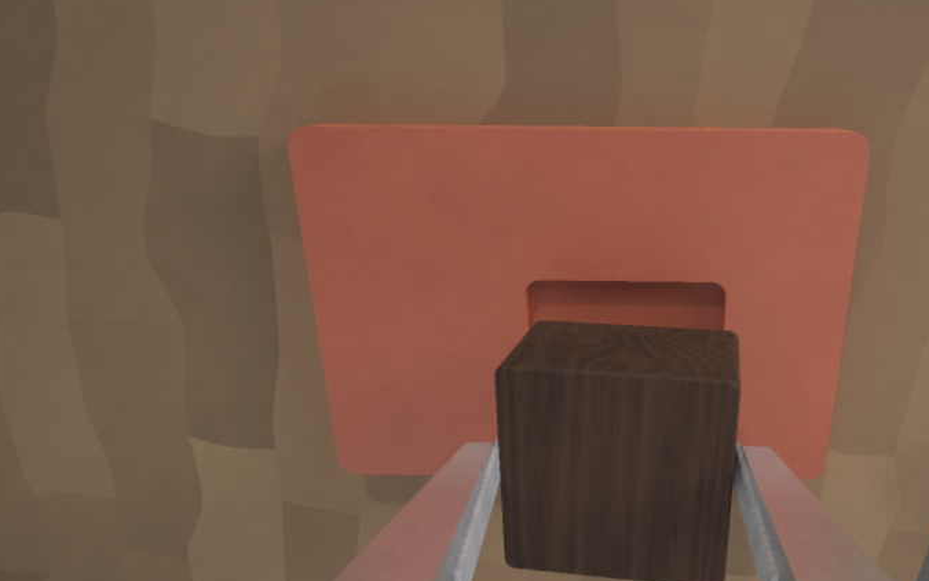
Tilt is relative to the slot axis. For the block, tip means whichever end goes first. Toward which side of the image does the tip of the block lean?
Right
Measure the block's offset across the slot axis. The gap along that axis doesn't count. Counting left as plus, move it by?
1.8 mm
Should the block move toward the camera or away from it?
toward
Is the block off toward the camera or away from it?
away
